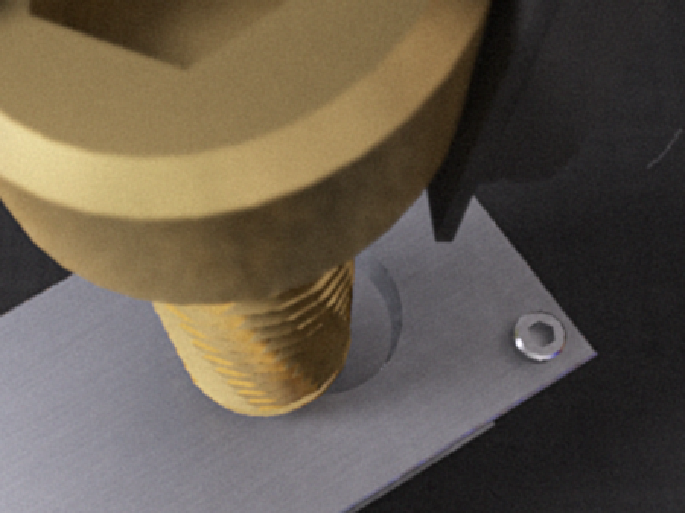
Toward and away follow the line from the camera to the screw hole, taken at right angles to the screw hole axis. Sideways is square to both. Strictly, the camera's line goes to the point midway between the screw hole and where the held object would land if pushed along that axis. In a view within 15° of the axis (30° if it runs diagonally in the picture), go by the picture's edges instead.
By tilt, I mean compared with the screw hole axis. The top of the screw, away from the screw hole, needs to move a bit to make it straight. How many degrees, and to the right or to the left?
9° to the right
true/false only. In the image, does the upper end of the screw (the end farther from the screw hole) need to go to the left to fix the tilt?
false
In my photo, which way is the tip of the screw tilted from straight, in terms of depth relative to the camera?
Away from the camera
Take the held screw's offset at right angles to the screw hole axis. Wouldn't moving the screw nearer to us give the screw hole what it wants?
No
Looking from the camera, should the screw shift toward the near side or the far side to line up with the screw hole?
Far side
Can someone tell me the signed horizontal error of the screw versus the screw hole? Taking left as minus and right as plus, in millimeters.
-5 mm
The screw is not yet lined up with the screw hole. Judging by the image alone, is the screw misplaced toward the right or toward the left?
Toward the left
